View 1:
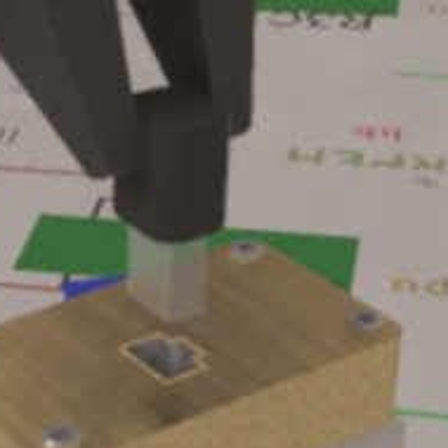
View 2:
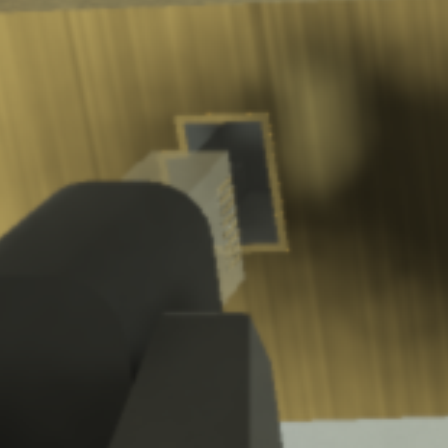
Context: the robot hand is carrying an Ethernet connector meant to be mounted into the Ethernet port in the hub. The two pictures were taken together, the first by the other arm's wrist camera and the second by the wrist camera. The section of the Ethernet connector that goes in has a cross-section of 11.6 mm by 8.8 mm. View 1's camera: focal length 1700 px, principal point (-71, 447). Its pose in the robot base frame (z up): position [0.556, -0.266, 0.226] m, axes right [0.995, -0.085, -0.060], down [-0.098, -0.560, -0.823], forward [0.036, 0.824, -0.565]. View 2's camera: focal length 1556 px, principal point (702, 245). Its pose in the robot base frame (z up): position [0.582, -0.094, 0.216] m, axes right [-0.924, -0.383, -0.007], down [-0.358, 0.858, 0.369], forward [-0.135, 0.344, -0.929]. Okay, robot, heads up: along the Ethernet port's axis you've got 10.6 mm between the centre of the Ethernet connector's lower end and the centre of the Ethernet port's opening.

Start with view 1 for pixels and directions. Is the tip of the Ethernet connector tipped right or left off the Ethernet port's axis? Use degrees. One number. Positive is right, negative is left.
-1
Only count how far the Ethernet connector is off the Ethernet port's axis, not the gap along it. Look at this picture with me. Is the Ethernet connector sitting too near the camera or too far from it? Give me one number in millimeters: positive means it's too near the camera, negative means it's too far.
+1.0 mm
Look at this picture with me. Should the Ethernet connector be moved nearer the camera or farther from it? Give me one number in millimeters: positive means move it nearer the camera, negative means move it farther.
-1.0 mm
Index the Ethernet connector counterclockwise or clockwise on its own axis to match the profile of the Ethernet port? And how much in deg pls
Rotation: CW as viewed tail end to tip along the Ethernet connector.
Counterclockwise, 2°
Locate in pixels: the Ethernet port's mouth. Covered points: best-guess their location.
(162, 357)
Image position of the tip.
(165, 304)
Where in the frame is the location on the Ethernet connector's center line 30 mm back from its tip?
(171, 128)
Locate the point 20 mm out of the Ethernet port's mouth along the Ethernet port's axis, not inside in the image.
(164, 249)
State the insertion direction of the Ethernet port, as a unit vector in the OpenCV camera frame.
[0.06, 0.82, 0.57]
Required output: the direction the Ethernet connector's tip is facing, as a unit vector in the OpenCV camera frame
[0.05, 0.83, 0.56]
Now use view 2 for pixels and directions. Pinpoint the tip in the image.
(199, 214)
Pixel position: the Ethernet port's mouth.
(232, 184)
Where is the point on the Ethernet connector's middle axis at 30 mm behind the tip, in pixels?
(57, 368)
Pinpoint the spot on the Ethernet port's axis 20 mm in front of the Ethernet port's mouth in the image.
(161, 266)
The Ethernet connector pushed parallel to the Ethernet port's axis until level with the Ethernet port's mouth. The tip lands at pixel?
(234, 174)
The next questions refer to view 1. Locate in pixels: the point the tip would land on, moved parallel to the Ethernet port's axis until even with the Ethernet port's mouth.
(164, 361)
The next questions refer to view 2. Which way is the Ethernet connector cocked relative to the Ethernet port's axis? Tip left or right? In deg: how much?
Right, 1°
